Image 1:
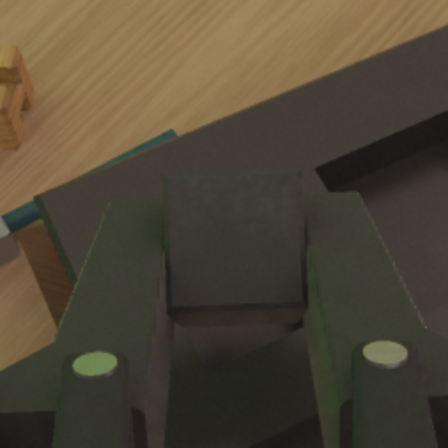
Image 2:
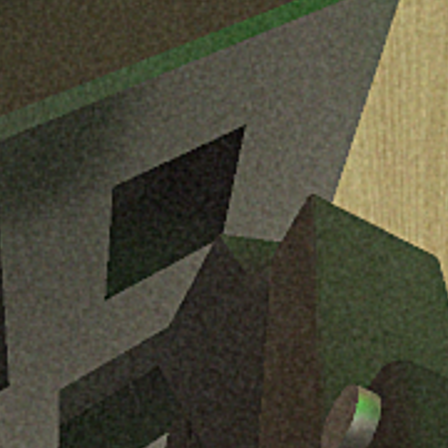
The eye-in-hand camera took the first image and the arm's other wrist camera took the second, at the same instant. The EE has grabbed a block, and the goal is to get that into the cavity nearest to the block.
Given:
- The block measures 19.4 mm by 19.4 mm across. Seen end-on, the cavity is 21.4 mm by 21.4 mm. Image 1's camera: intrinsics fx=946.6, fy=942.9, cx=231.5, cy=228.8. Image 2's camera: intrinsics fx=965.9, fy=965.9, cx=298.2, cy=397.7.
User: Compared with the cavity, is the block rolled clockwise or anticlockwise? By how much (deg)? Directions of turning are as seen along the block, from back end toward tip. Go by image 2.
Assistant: Clockwise, 24°
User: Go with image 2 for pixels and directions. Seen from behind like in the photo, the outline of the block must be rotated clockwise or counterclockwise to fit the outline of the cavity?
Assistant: counterclockwise
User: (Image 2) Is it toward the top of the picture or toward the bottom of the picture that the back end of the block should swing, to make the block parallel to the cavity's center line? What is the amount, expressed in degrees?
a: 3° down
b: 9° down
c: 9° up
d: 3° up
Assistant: c
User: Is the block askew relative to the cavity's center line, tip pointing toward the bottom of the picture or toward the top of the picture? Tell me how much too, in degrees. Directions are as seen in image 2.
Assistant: Up, 9°
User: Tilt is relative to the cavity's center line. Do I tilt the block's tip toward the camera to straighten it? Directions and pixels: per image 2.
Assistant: Yes.
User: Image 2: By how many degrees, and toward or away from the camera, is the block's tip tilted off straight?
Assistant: 15 degrees, away from the camera.
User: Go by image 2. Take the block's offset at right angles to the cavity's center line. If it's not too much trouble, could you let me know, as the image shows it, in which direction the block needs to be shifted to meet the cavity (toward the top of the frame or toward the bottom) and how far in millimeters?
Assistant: Toward the top of the frame, 1.3 mm
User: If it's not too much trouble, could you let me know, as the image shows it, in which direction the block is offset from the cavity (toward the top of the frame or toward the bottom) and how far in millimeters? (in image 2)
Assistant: Toward the bottom of the frame, 1.3 mm
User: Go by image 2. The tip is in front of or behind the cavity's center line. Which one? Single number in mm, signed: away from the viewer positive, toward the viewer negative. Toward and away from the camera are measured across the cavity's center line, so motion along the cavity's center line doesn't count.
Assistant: -0.9
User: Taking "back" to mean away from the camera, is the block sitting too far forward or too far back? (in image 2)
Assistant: too far forward
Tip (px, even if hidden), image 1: [237, 268]
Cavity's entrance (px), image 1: [235, 297]
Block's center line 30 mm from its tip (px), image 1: [234, 240]
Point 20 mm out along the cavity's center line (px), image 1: [232, 250]
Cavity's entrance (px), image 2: [173, 214]
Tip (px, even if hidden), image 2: [243, 297]
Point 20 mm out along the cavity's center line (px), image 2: [274, 313]
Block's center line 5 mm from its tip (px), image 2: [261, 324]
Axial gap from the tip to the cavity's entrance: 15.9 mm
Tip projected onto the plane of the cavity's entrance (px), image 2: [164, 219]
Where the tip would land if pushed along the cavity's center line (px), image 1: [239, 305]
